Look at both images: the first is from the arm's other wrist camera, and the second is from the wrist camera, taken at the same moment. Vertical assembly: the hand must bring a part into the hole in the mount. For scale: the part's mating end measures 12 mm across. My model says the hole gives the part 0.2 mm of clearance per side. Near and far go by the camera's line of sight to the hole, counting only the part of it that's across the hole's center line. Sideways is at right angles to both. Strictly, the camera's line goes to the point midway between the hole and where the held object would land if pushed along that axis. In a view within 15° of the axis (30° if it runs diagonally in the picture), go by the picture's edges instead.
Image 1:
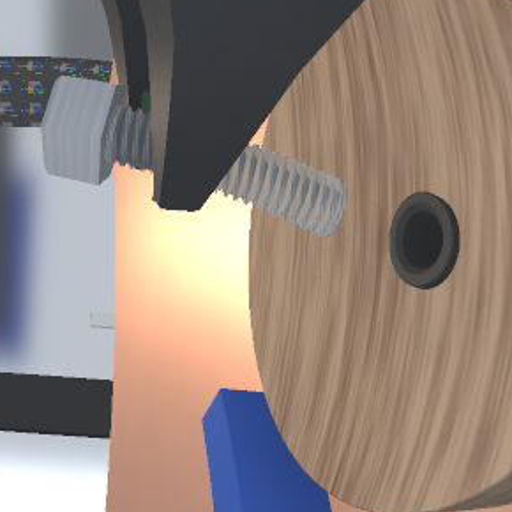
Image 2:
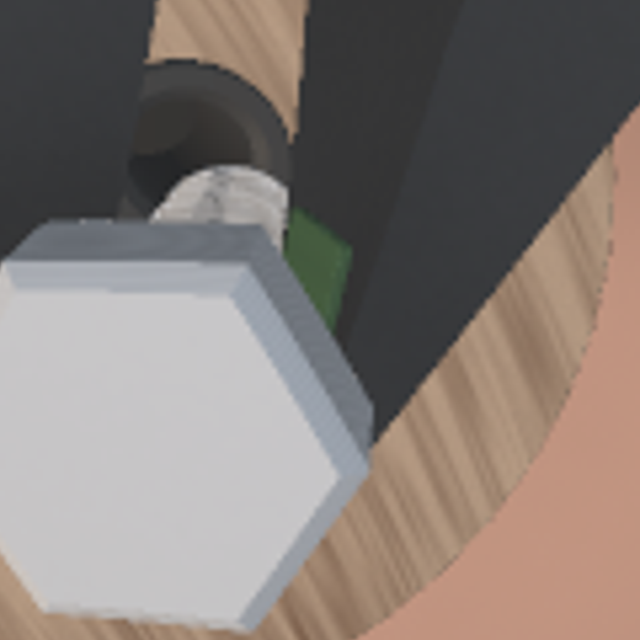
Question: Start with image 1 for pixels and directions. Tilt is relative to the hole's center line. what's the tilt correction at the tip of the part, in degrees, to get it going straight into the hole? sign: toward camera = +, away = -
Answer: -16°

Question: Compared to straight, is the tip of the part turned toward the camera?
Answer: Yes

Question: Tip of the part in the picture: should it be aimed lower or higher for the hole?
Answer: higher

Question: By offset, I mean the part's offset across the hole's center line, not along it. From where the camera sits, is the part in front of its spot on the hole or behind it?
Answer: behind

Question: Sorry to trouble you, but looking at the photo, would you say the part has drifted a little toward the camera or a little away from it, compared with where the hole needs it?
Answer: away

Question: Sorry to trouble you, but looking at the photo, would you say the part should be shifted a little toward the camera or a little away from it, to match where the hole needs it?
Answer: toward
